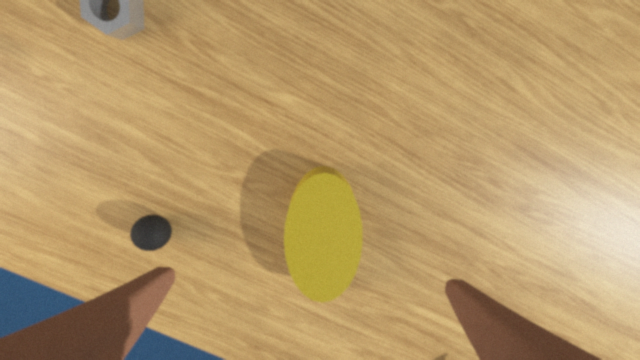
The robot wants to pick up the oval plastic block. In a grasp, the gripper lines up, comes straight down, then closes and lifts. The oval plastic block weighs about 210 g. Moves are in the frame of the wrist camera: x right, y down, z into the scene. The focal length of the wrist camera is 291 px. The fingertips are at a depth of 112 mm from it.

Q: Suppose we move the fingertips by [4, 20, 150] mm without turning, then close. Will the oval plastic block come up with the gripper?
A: No
